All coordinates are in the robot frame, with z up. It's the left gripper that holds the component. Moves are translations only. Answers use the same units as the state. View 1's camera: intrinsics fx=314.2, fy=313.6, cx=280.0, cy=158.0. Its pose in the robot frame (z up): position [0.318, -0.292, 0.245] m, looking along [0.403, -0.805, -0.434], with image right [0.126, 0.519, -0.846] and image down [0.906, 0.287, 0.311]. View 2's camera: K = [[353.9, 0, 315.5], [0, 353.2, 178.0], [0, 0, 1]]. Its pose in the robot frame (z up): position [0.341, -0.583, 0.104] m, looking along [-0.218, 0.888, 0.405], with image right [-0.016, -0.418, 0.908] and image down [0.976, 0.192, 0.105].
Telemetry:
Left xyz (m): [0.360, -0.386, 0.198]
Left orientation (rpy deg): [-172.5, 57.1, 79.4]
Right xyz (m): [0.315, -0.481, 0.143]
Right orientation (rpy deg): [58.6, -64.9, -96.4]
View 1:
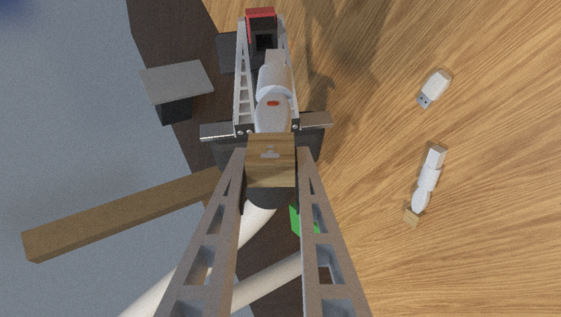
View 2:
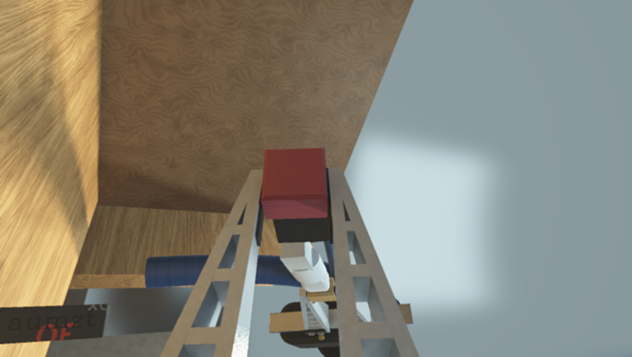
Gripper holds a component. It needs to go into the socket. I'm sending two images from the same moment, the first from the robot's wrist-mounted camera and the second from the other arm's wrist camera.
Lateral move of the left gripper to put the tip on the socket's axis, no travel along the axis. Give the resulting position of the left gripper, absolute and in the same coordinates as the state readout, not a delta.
[0.360, -0.388, 0.202]

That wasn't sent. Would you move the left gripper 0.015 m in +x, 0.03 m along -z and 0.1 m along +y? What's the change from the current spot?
[0.015, 0.100, -0.030]
